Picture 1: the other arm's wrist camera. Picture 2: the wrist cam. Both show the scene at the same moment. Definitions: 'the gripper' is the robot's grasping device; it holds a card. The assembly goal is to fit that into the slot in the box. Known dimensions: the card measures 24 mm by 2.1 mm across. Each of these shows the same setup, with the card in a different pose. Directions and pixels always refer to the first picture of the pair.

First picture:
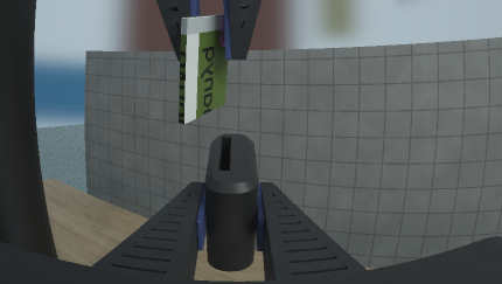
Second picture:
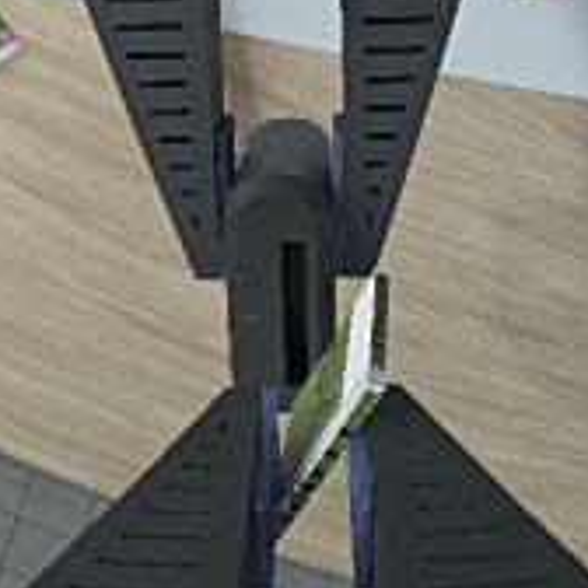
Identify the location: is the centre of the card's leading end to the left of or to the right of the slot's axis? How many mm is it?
left, 7.2 mm
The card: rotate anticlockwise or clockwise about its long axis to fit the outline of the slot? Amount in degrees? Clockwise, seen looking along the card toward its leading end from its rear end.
anticlockwise, 28.9°
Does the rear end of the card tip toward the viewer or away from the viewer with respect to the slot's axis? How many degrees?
toward, 0.3°
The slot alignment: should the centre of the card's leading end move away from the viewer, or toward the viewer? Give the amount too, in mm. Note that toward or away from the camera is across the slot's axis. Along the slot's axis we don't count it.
away, 3.0 mm
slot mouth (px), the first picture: (225, 152)
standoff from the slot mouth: 16.3 mm

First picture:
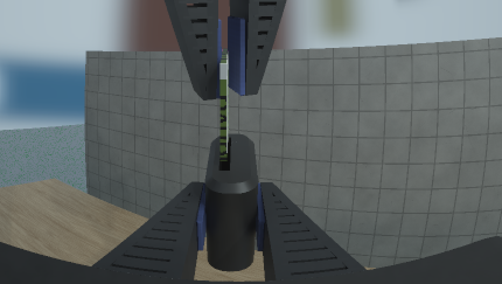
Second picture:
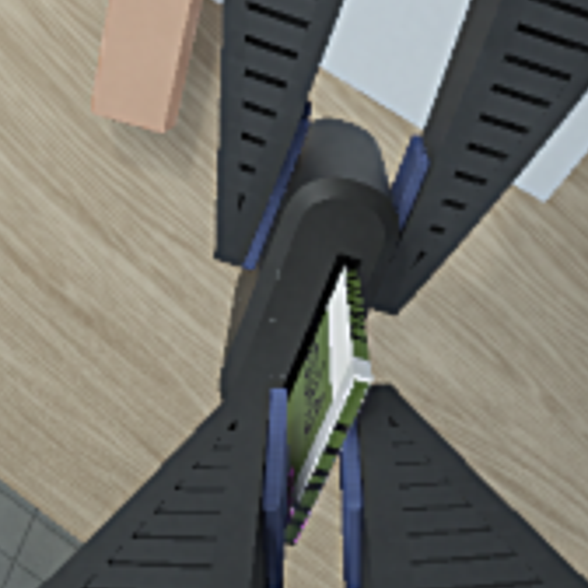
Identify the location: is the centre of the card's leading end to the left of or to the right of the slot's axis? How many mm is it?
left, 0.3 mm
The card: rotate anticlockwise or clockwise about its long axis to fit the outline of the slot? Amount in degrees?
0.0°
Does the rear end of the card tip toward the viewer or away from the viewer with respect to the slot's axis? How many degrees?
toward, 0.4°
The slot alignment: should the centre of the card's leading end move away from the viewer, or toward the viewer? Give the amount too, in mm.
0.0 mm
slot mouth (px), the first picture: (225, 152)
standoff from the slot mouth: 3.0 mm

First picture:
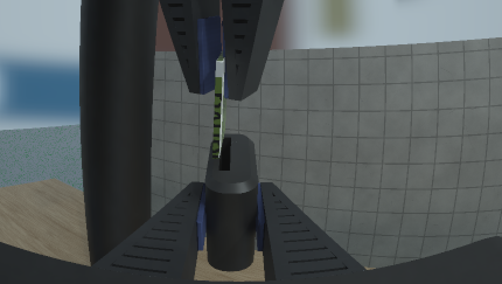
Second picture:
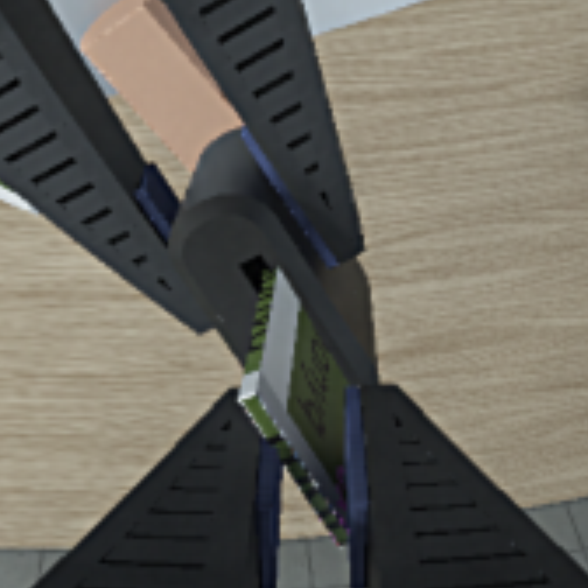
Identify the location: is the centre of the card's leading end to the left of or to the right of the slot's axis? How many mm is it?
left, 2.1 mm
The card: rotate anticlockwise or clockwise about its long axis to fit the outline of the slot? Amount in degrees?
anticlockwise, 3.0°
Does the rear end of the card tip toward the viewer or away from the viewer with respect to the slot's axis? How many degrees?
away, 0.9°
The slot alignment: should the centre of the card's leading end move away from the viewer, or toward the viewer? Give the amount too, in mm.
toward, 0.8 mm
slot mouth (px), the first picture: (225, 152)
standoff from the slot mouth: 3.1 mm
